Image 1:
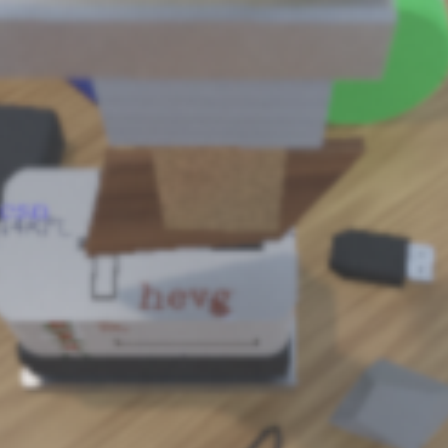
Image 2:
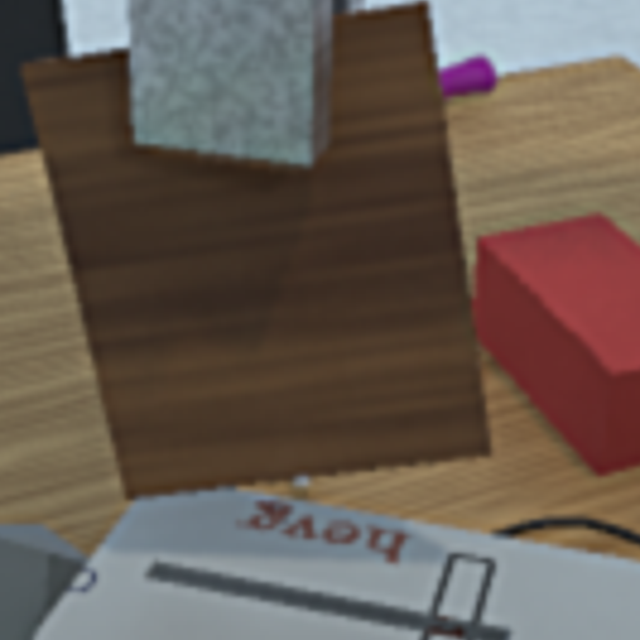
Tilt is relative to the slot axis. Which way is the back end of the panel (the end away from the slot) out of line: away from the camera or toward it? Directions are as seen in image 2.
Away from the camera
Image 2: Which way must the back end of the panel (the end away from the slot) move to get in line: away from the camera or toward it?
Toward it
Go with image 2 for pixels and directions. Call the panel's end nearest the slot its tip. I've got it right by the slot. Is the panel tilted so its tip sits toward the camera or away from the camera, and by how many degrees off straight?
Tip toward the camera, 11°
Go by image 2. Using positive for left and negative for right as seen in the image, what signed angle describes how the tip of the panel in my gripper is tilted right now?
-11°
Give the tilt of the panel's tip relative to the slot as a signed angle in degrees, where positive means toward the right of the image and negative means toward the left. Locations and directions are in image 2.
+11°
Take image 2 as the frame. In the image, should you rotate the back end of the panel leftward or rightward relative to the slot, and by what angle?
Rightward, 11°
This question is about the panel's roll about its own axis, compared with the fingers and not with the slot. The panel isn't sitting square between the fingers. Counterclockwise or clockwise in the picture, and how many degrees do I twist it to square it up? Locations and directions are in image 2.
Clockwise, 11°
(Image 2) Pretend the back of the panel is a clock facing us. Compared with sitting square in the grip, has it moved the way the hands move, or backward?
It has moved backward, 11°.
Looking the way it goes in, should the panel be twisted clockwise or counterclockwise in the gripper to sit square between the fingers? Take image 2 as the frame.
It should be twisted clockwise in the gripper.
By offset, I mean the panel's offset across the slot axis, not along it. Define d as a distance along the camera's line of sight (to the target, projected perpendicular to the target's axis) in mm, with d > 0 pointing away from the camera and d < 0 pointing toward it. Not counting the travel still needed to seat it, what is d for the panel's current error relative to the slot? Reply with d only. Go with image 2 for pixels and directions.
8.4
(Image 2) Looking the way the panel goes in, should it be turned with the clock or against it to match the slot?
With it
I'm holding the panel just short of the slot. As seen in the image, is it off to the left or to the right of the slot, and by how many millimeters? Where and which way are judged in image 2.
To the left, 2.8 mm
